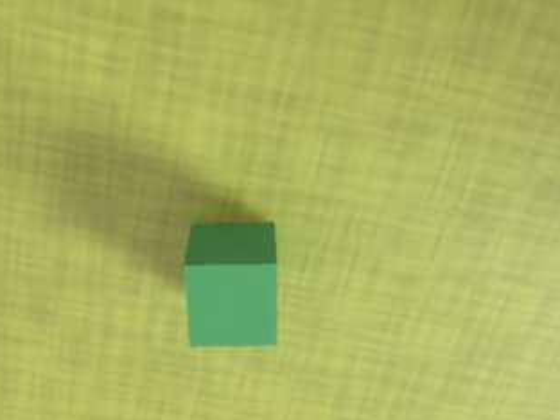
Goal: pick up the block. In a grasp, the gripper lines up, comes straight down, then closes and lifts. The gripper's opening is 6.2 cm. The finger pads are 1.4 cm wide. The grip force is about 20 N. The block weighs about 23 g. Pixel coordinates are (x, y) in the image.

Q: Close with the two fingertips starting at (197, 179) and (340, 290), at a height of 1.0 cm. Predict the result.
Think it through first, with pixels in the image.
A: Way in: clear.
The fingers overlap it by 2.0 cm from their tips.
They meet a corner or a slope.
That's too steep for friction to hold.
Answer: It slips out as the fingers close.
